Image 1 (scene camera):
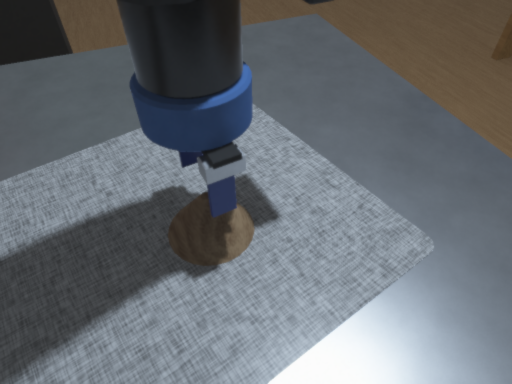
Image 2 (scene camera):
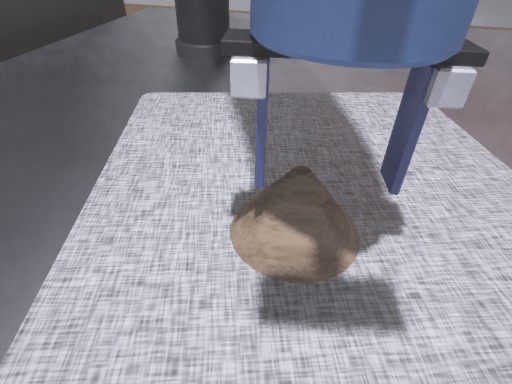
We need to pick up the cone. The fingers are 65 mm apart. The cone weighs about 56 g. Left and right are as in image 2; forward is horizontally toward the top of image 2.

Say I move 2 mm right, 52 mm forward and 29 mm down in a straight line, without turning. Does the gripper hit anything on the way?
No
